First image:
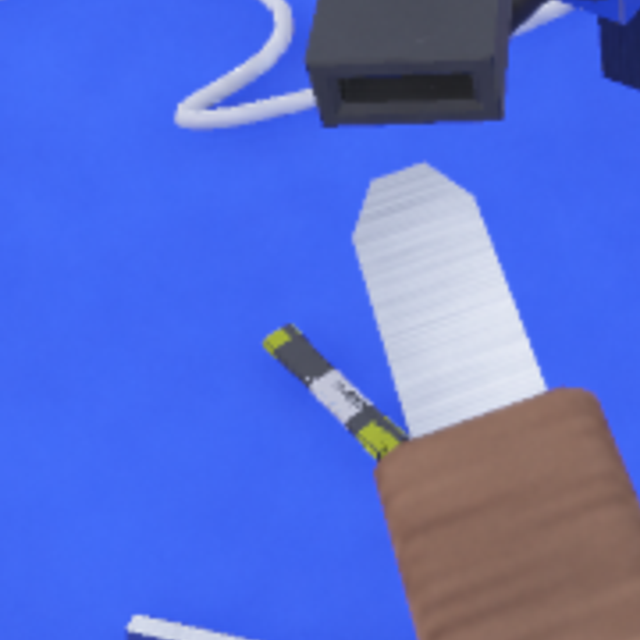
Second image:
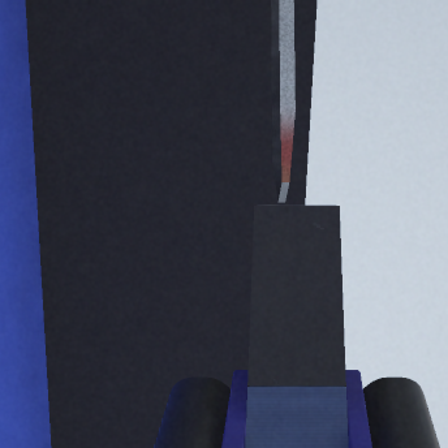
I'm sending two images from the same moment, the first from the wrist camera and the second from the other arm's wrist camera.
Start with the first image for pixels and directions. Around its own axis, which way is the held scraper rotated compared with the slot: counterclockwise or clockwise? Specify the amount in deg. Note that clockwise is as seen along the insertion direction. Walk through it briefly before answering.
Across its tip, its midline runs from [372, 183] to [425, 165]
Matched to the slot, that would run from [372, 181] to [426, 167]
So it's rolled about 6° counterclockwise
Answer: counterclockwise, 6 degrees

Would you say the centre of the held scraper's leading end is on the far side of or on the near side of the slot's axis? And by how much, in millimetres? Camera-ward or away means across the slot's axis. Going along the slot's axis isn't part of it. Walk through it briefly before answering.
The first image: tip at [399, 174], slot at [405, 93]
The second image: tip at [283, 192], slot at [296, 261]
Let g be the gap along the axis, d the offset away from the first image's camera, and s the offset to the right in the first image
s ≈ 0.5 mm
In the first image it looks 8.7 mm out along the axis: 0.65 g + 0.76 d = 8.7
In the second image it looks 9.1 mm out along the axis: 0.79 g - 0.17 d + 0.59 s = 9.1
Solving: g = 11.5 mm, d = 1.6 mm
Answer: far side, 1.6 mm

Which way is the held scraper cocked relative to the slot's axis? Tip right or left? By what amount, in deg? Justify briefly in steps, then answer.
Tip at [399, 174]
50 mm back along its center line: [521, 537]
If it were straight, that would be at [346, 562]
The difference has a component of 168.8 px right
At about 11.37 px/mm, that's 168.8 / 11.37 = 14.8 mm
Its back end leans asin(14.8 / 50) = 17° that way, so its tip points left
Answer: left, 17 degrees

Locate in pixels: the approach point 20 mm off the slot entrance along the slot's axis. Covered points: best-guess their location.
[388, 217]

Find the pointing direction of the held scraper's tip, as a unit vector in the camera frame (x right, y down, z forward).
[-0.33, -0.74, 0.59]

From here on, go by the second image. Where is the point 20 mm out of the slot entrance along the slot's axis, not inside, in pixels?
[296, 146]

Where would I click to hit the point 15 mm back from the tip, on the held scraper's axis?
[282, 90]

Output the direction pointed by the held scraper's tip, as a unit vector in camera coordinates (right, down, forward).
[0.01, 0.98, -0.18]

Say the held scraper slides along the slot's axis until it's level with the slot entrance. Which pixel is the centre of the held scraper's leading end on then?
[282, 261]

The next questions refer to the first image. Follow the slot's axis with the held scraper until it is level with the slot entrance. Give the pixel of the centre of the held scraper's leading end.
[408, 106]

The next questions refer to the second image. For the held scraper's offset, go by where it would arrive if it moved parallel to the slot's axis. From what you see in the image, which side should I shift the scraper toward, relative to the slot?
The right

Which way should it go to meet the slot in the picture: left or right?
Right
